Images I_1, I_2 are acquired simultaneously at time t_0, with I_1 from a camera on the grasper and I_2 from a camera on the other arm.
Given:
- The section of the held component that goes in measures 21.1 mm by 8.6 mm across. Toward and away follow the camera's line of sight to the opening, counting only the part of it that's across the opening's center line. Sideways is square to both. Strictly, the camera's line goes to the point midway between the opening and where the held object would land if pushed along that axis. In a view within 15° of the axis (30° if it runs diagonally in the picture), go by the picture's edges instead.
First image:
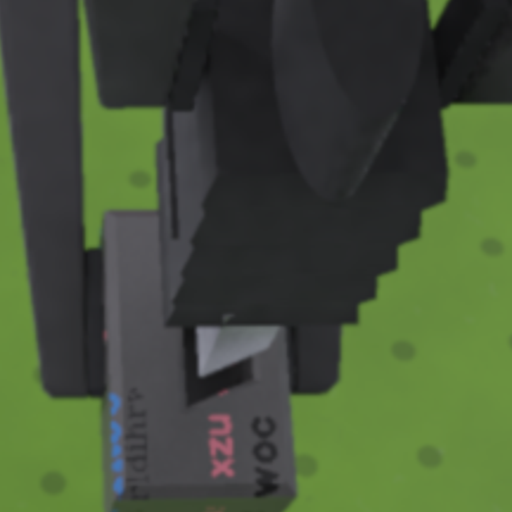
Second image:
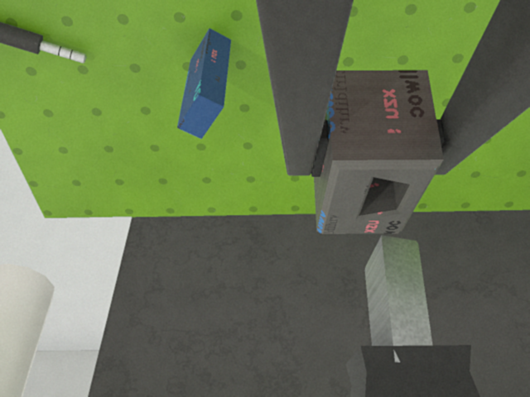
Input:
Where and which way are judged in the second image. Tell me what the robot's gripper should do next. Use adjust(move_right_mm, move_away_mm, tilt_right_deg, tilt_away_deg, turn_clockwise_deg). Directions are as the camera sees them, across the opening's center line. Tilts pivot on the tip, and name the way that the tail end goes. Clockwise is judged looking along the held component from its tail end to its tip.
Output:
adjust(0.0, 0.0, 0, 0, 0)
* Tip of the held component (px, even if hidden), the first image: (228, 295)
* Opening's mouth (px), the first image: (216, 324)
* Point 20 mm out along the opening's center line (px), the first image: (236, 277)
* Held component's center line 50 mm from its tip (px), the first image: (294, 136)
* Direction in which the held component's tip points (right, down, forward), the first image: [-0.03, 0.36, 0.93]
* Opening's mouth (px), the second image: (385, 200)
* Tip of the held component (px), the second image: (391, 251)
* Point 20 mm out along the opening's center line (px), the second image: (394, 281)
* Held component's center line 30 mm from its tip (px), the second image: (407, 390)
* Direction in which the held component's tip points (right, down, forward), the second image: [-0.01, -0.89, 0.45]
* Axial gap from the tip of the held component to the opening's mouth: 13 mm
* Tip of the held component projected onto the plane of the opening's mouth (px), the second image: (385, 200)
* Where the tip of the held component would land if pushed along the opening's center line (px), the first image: (216, 324)
